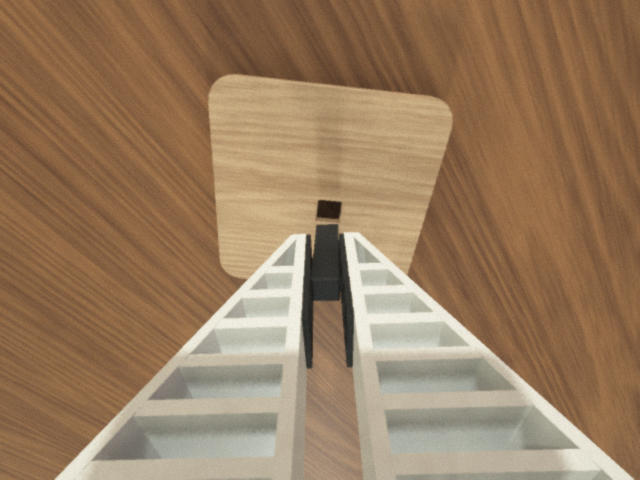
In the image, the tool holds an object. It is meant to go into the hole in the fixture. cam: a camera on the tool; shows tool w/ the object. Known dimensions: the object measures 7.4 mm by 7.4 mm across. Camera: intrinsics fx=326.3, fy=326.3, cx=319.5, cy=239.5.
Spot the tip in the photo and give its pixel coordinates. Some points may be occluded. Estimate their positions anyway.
[327, 233]

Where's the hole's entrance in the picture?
[328, 212]

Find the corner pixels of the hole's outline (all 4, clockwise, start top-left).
[318, 200], [342, 202], [339, 223], [315, 221]

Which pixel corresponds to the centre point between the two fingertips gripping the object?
[325, 257]

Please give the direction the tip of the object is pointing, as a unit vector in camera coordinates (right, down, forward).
[0.04, -0.49, 0.87]

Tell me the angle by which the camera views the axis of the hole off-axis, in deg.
27

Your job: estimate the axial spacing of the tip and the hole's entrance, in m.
0.0068

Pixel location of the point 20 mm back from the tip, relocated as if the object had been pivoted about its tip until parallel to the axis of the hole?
[327, 268]

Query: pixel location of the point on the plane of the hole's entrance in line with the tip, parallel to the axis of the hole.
[327, 223]

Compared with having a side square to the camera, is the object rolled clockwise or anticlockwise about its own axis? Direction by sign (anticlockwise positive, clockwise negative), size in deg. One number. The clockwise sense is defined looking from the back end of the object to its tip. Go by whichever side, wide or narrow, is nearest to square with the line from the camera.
3

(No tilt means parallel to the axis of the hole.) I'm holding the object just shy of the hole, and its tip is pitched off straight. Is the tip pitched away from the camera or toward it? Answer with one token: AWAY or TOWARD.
AWAY

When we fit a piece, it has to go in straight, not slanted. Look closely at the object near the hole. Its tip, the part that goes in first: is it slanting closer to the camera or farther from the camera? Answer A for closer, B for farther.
B

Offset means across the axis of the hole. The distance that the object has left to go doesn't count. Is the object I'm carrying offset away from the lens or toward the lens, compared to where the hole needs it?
It's offset away from the lens.

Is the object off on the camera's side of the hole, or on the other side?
the other side

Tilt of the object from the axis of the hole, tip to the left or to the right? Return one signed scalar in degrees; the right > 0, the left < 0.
1

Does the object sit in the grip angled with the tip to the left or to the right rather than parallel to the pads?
Right
